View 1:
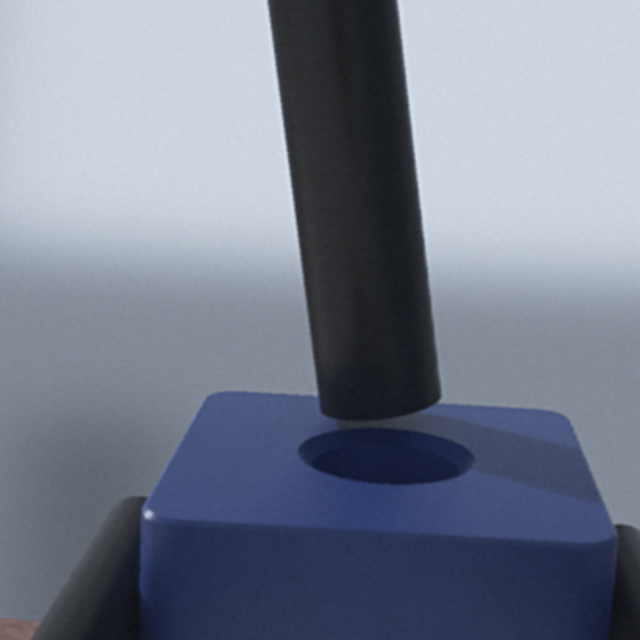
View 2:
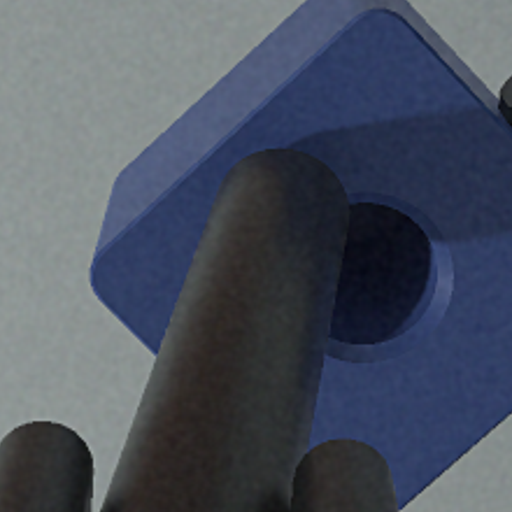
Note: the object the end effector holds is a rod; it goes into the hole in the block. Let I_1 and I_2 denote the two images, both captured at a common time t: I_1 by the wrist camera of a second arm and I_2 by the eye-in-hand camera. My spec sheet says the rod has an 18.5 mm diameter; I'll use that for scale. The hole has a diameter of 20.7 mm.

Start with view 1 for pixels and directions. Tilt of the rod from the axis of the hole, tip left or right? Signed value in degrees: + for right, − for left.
10
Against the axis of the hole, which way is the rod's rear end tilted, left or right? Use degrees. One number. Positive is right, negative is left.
-10
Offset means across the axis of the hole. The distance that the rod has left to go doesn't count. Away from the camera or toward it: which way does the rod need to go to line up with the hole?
toward
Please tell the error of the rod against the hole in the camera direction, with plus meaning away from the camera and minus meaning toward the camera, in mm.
+15 mm
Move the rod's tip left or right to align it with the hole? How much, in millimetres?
Right, 1 mm
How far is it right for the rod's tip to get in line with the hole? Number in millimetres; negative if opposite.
1
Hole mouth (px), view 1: (386, 454)
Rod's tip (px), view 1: (380, 401)
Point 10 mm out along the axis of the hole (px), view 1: (391, 384)
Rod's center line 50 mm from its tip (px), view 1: (340, 66)
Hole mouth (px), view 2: (364, 278)
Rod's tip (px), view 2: (282, 211)
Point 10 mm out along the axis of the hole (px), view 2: (369, 299)
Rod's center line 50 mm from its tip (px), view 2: (236, 378)
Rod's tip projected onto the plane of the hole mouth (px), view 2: (281, 206)
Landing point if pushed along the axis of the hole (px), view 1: (379, 421)
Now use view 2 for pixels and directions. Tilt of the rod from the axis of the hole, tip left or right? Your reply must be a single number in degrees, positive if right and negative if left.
8
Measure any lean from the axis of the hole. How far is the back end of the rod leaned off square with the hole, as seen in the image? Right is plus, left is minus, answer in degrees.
-8°
